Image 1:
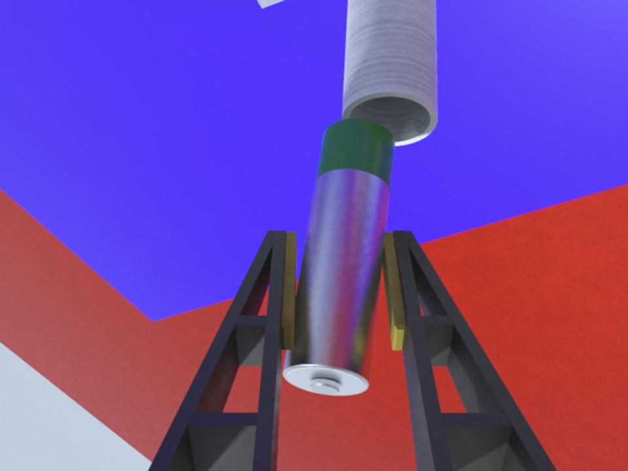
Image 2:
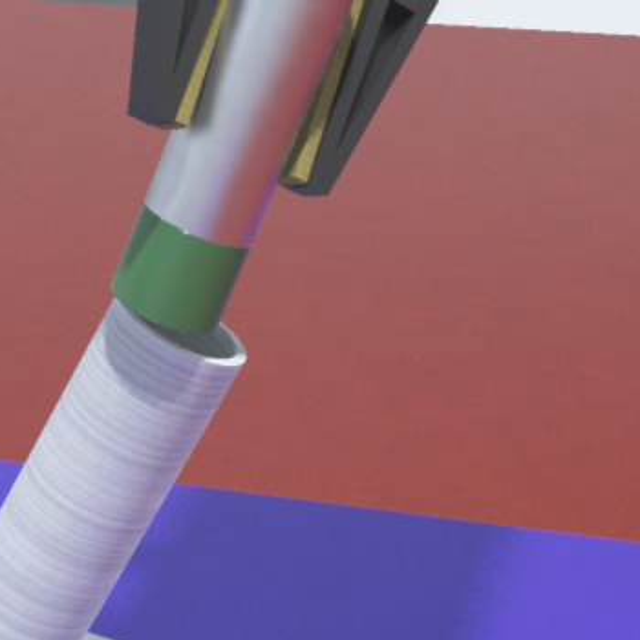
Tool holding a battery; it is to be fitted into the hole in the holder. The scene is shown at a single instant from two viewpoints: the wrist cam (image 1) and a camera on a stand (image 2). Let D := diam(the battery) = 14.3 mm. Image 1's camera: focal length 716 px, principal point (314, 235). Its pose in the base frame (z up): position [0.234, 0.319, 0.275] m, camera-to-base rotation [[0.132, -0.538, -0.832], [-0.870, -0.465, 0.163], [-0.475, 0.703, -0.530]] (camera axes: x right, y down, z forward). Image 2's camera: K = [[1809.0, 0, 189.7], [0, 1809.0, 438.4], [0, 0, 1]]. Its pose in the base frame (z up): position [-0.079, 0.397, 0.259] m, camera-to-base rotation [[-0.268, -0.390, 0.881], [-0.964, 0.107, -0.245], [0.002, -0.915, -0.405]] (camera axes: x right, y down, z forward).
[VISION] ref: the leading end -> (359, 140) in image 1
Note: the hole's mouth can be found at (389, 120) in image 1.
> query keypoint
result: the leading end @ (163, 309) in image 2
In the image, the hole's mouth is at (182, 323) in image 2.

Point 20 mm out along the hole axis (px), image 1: (387, 212)
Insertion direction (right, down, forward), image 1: [0.06, -0.91, 0.42]
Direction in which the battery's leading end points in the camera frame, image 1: [0.14, -0.86, 0.49]
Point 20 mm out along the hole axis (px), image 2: (257, 191)
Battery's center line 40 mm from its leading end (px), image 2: (286, 5)
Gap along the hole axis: 3 mm
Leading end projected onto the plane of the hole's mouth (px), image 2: (154, 325)
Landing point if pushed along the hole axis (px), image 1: (359, 129)

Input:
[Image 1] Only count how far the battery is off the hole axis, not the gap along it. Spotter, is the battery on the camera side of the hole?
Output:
No

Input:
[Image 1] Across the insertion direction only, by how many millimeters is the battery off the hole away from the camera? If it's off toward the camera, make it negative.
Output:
+3 mm

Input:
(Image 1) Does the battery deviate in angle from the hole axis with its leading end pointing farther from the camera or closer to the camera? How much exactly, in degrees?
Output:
Farther, 5°

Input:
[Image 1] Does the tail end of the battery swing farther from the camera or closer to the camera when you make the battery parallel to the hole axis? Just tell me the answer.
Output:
Farther

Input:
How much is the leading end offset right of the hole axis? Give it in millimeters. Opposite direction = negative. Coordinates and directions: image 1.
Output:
-6

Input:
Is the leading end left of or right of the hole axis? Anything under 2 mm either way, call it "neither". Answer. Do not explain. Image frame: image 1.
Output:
Left

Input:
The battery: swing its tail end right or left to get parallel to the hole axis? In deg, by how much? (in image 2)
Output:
Right, 7°

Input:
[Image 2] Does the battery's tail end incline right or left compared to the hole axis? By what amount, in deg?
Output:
Left, 7°

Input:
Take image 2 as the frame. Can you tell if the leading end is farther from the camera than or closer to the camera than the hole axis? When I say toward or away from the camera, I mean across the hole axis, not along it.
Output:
Closer

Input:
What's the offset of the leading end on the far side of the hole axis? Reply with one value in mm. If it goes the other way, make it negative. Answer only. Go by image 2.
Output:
-6
